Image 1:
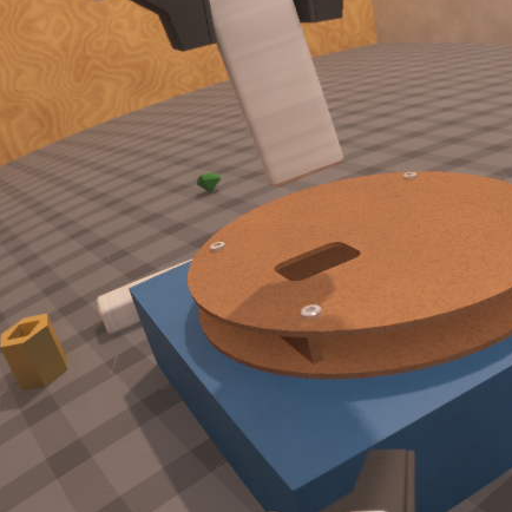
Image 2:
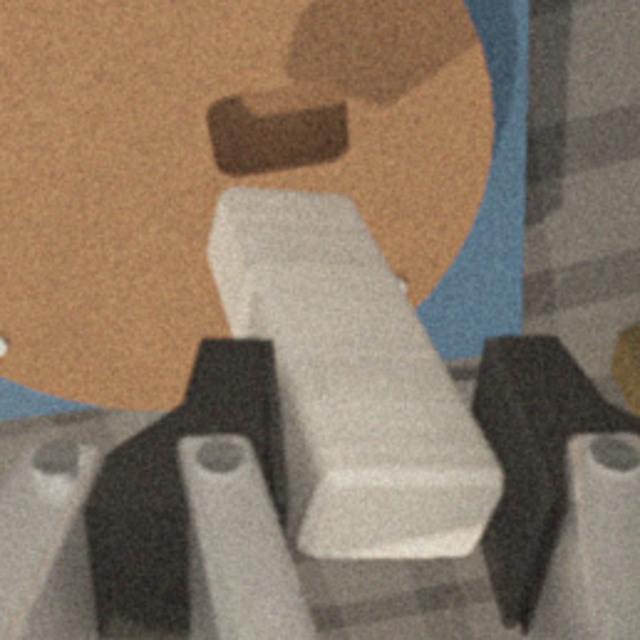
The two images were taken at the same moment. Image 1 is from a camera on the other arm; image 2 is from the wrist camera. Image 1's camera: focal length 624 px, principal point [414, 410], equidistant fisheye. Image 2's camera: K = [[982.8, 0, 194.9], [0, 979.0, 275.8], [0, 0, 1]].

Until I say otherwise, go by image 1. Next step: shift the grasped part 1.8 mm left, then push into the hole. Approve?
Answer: Not yet. Swing the grasped part's tail end 8 degrees right and 4 degrees away from the camera, pivoting on its tip. Turn it 22 degrees counterclockwise, as seen from its tail end. Then make that move, and slide it straight in.
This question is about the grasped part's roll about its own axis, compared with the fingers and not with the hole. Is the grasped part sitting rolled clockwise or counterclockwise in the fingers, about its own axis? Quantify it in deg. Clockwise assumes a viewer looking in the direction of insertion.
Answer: 11 degrees clockwise
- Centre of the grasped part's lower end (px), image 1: [305, 168]
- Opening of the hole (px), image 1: [317, 260]
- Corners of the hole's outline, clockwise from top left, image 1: [269, 267], [337, 239], [365, 253], [294, 283]
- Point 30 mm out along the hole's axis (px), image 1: [298, 165]
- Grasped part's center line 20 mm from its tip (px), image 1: [282, 104]
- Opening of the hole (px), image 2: [278, 131]
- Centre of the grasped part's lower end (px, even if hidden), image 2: [278, 225]
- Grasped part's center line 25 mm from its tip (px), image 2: [322, 327]
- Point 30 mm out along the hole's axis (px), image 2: [292, 230]
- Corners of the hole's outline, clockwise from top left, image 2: [202, 100], [343, 76], [352, 159], [218, 181]
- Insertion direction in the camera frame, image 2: [0.00, -0.62, 0.79]
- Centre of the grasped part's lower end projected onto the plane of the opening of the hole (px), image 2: [267, 132]
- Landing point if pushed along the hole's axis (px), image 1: [322, 258]
